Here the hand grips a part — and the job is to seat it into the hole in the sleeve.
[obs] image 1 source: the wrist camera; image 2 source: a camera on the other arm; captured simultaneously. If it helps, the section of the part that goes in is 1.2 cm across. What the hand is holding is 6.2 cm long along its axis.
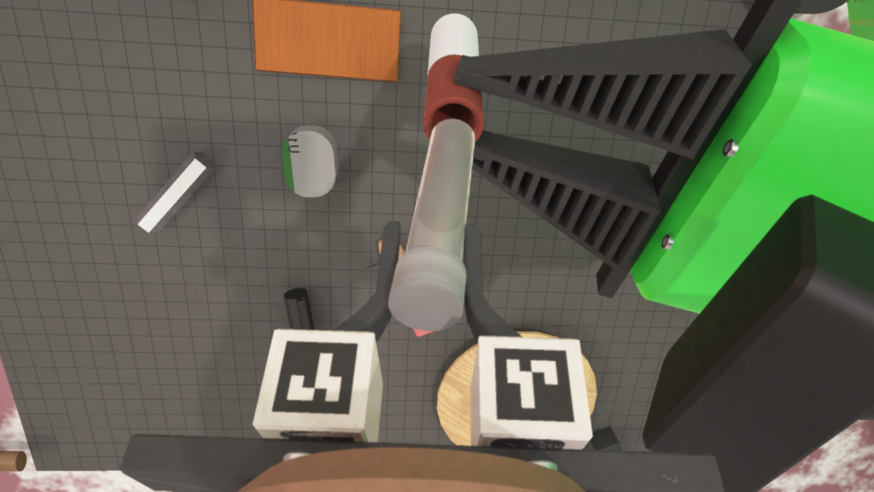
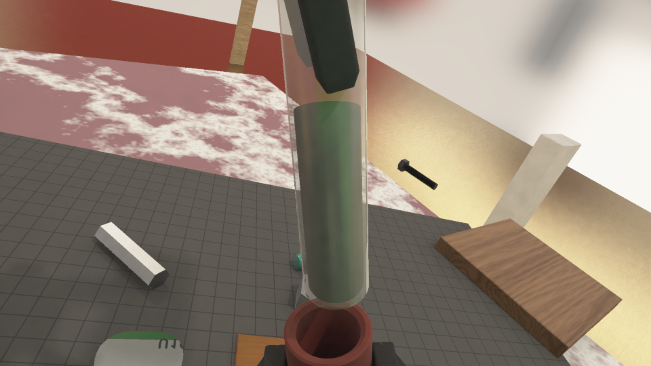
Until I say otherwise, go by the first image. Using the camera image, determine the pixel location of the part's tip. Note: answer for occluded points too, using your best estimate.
(453, 136)

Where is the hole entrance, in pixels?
(453, 125)

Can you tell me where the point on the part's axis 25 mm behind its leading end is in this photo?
(444, 191)

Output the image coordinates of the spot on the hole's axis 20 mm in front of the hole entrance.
(453, 165)

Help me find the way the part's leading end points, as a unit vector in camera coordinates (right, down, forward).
[0.11, -0.68, 0.73]

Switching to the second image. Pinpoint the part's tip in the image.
(336, 289)

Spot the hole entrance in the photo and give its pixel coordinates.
(328, 327)

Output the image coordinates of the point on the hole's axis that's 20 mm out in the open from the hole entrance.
(323, 245)

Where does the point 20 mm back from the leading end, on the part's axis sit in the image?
(331, 192)

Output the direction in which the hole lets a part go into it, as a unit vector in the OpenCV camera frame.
[0.03, 0.88, 0.48]

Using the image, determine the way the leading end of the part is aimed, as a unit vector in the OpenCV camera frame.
[0.05, 0.91, 0.41]

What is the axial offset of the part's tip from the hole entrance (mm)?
9.2

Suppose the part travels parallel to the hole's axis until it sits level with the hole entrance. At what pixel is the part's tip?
(337, 324)

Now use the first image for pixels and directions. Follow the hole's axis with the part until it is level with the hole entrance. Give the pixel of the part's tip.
(453, 119)

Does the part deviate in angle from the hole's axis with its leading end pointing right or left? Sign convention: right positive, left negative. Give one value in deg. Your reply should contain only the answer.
5

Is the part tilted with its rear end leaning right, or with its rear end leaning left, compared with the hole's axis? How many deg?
5 degrees left

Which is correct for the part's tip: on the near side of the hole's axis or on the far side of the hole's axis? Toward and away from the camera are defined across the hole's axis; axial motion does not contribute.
Near side
